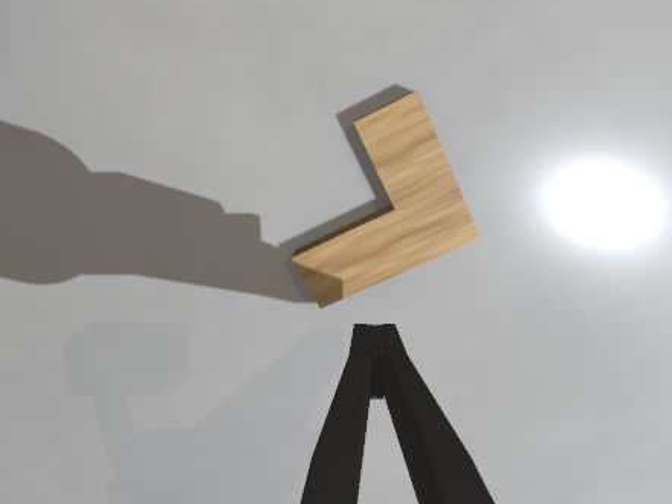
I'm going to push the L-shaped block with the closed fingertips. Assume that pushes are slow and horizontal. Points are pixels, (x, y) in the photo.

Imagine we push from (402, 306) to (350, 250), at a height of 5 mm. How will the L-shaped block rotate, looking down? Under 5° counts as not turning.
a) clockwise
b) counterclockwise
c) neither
a
